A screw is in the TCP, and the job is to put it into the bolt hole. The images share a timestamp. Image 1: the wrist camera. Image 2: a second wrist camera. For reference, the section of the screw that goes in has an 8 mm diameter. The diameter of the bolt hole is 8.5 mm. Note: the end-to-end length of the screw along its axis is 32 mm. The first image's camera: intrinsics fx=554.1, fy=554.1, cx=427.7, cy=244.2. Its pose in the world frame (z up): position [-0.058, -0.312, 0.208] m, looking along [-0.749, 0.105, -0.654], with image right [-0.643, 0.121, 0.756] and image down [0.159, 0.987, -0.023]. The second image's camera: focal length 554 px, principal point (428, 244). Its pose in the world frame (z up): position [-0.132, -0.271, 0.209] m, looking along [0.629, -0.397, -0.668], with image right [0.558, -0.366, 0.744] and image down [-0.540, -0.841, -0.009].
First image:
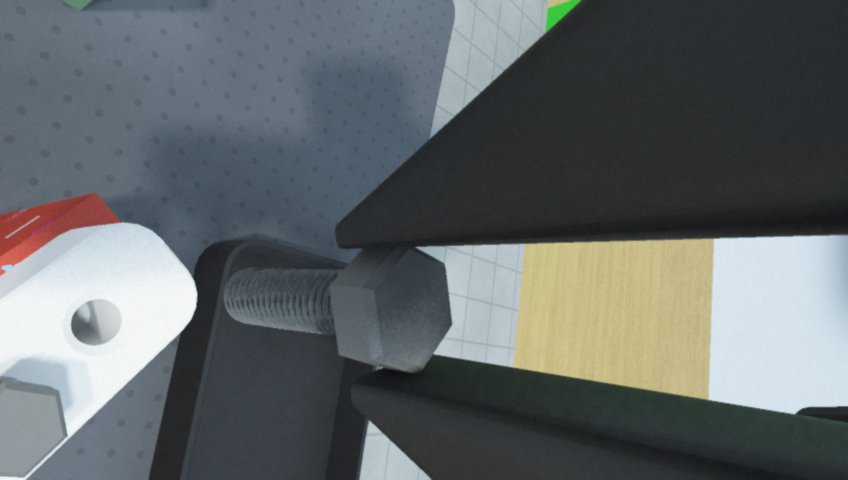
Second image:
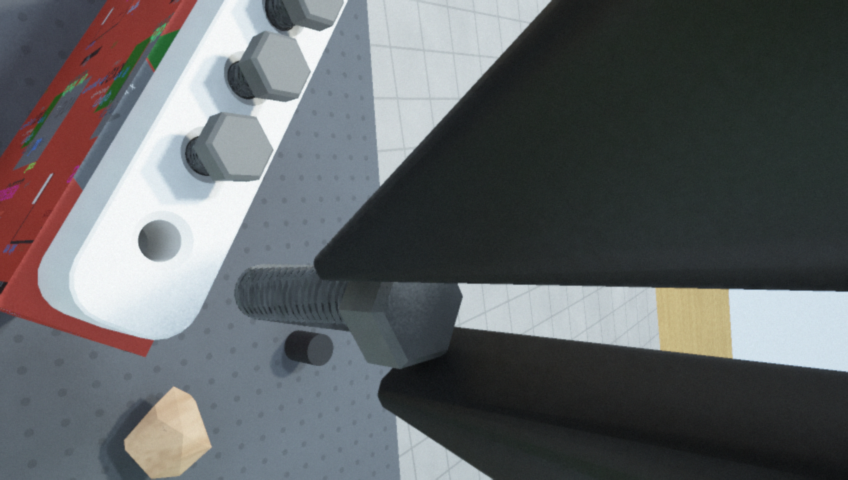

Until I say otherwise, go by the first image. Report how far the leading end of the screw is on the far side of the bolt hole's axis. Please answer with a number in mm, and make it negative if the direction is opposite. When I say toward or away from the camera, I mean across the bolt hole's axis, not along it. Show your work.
The first image: tip at (248, 295), bolt hole at (100, 322)
The second image: tip at (258, 291), bolt hole at (163, 240)
Let g be the gap along the axis, d the offset away from the first image's camera, and s the offset downward in the first image
s ≈ -7.1 mm
In the first image it looks 16.6 mm out along the axis: 0.33 g + 0.94 d + 0.09 s = 16.6
In the second image it looks 12.0 mm out along the axis: 0.38 g - 0.91 d - 0.15 s = 12.0
Solving: g = 39.5 mm, d = 4.5 mm
=> 4.5
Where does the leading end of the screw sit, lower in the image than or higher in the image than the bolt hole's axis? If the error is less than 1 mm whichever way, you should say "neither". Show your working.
Tip at (248, 295), bolt hole at (100, 322)
Gap along the axis ≈ 39.1 mm
Pushed straight in, it lands at (135, 287)
Its miss has a component of 39.2 px up in the image
Scale that way ≈ 5.56 px/mm
Offset = 39.2 / 5.56 = 7.1 mm
=> higher
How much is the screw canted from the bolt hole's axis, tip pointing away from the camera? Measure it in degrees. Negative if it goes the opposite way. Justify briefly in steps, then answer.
Tip at (248, 295)
30 mm back along its center line: (400, 307)
If it were straight, that would be at (402, 305)
The difference has a component of 1.8 px toward the camera
At about 6.53 px/mm, that's 1.8 / 6.53 = 0.3 mm
Its rear end leans asin(0.3 / 30) = 1° that way, so its tip points away from the camera
=> 1
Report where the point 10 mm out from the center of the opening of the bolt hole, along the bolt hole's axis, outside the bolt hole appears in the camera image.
(122, 327)
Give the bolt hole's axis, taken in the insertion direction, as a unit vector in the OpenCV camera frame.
[-0.76, 0.02, 0.65]
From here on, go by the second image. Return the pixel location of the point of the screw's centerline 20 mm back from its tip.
(349, 298)
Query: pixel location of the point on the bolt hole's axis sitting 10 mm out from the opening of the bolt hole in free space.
(187, 240)
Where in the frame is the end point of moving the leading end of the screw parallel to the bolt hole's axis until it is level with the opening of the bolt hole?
(147, 281)
